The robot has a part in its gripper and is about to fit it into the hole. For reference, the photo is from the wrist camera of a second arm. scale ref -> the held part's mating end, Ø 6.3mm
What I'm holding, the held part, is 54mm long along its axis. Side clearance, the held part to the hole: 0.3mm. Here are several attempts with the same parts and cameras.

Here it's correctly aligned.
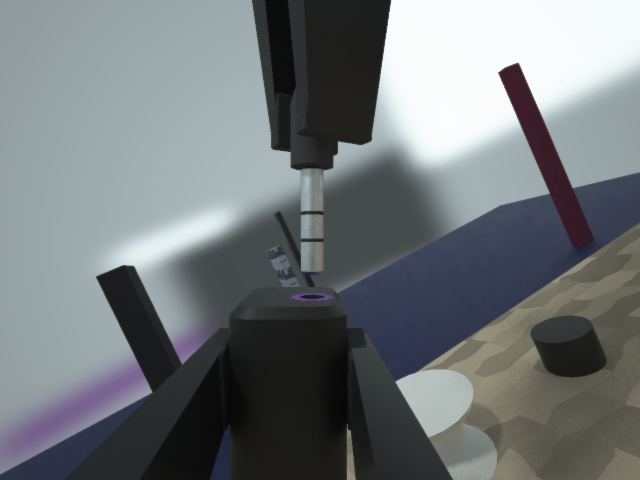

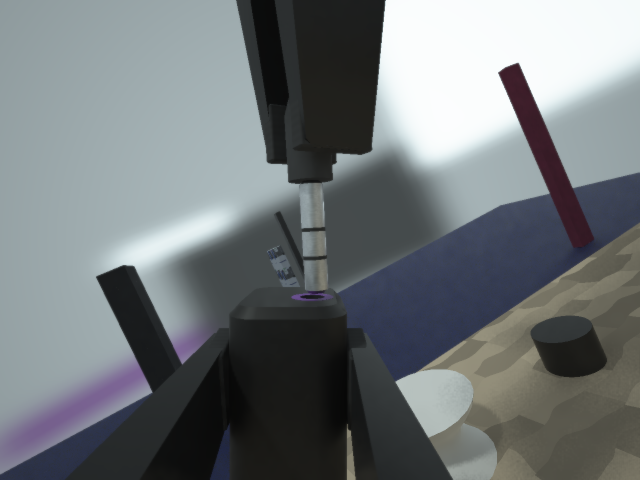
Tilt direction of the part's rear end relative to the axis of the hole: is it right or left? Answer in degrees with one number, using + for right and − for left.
-3.1
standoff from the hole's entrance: 1.9 mm

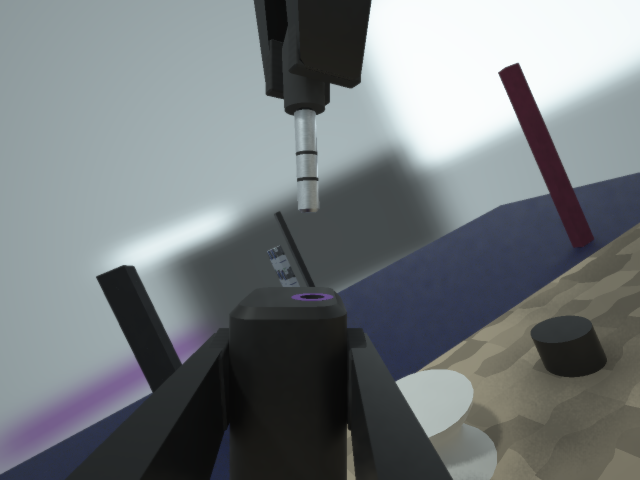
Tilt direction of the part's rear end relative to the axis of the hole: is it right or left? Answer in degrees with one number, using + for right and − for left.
-2.1
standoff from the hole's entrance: 24.1 mm
